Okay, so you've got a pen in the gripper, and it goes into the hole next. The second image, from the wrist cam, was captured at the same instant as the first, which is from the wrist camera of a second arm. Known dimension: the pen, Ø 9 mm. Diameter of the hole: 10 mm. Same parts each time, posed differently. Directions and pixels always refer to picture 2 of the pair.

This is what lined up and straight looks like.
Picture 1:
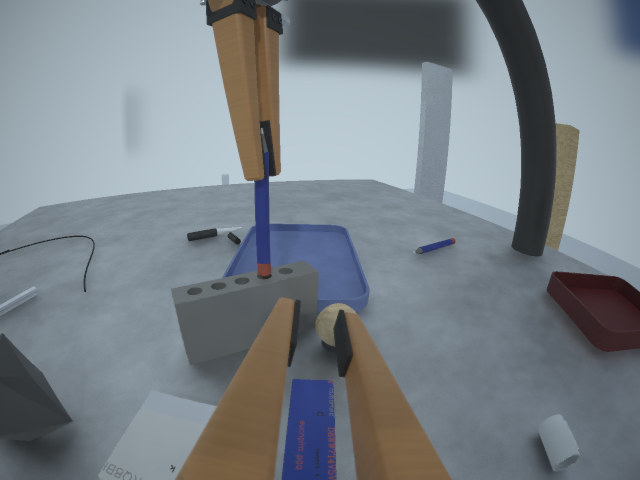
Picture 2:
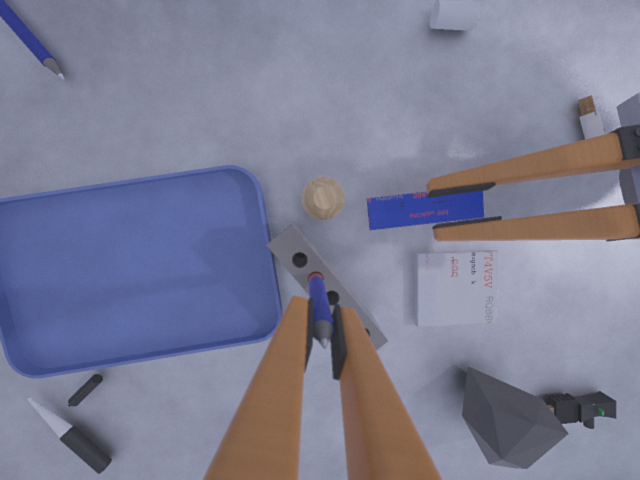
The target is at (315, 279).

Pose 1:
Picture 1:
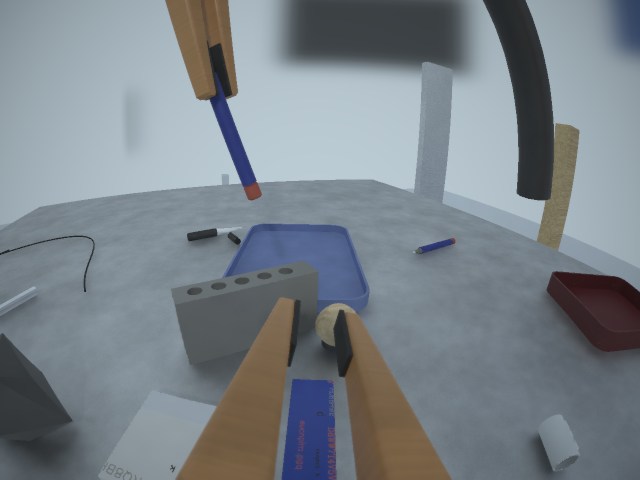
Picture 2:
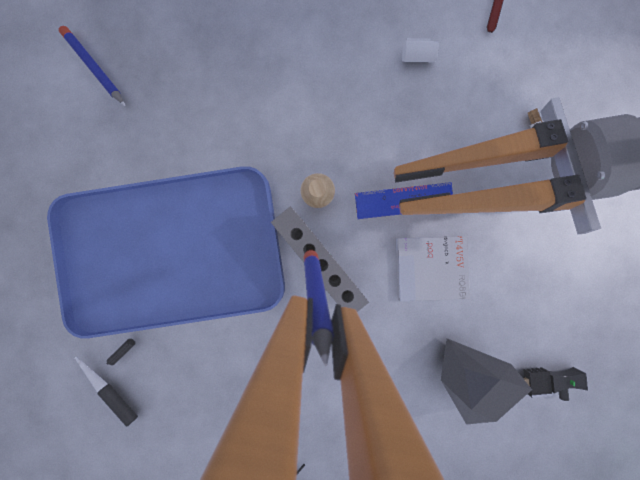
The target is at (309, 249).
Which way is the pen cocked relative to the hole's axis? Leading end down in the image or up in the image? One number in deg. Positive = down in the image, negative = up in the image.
-19
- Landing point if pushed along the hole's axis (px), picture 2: (313, 253)

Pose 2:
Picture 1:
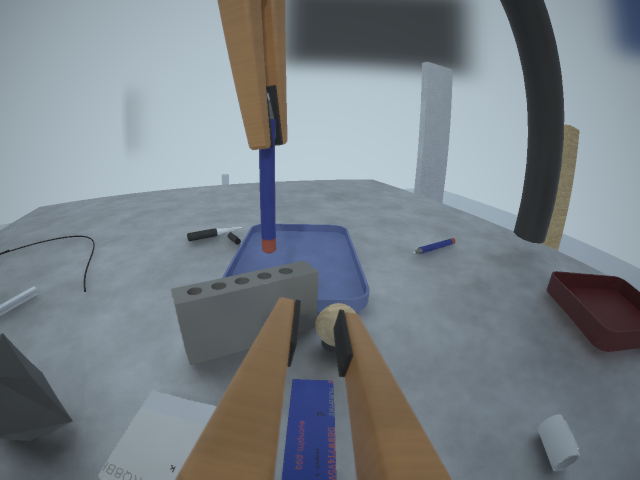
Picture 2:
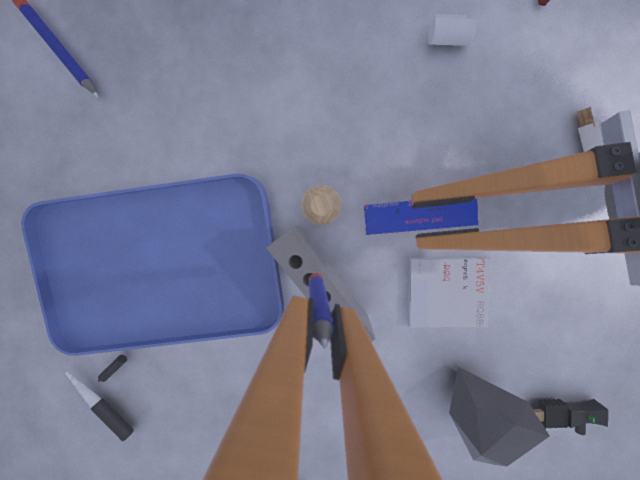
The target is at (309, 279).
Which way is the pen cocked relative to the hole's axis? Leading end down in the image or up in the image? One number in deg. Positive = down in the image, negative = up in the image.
1
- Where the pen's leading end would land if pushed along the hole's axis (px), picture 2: (317, 272)

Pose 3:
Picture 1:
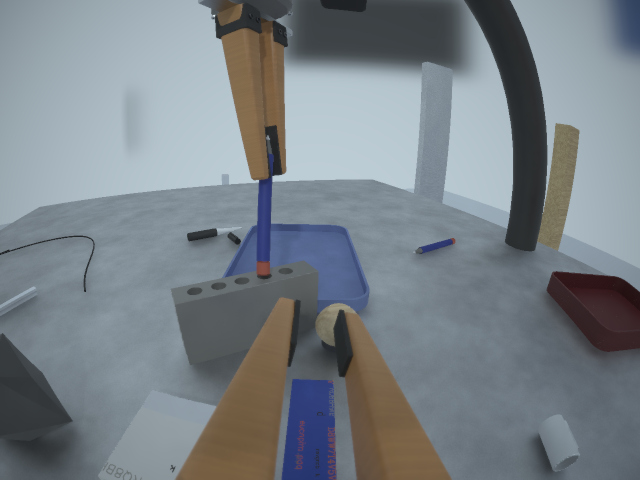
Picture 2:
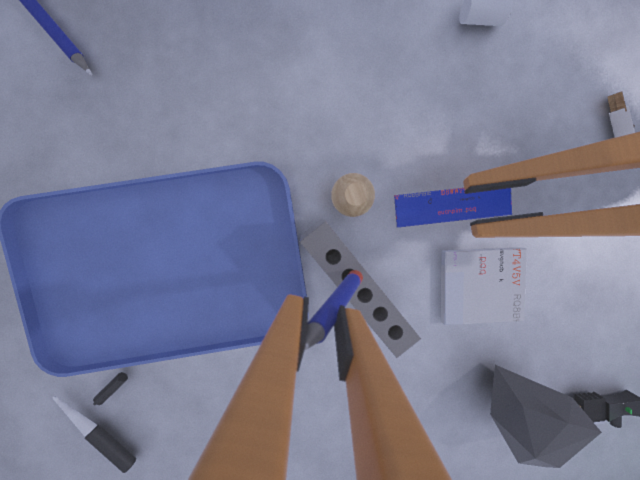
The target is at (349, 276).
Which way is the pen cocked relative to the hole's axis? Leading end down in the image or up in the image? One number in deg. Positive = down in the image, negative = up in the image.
-3
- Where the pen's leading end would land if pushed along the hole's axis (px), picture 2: (355, 275)

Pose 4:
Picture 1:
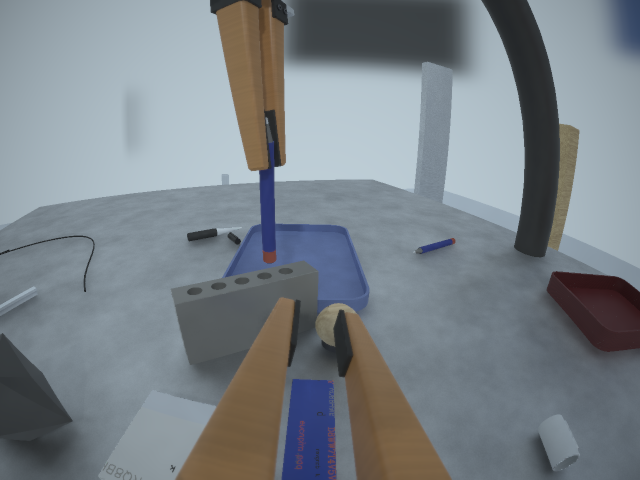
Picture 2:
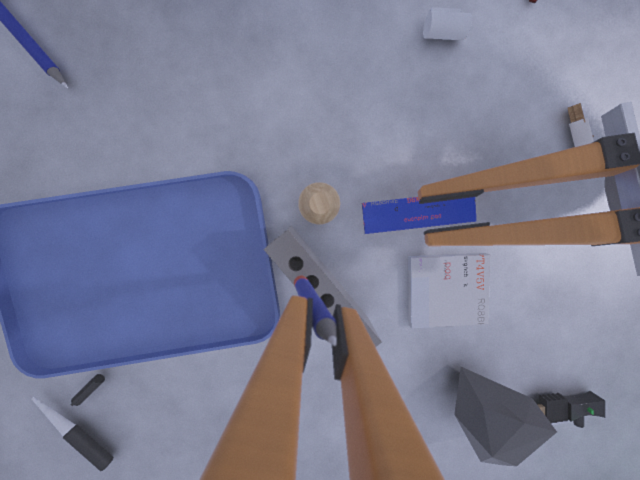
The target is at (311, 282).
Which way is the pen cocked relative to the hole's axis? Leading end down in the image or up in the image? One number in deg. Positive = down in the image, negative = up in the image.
1
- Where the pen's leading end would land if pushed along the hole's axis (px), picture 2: (300, 279)
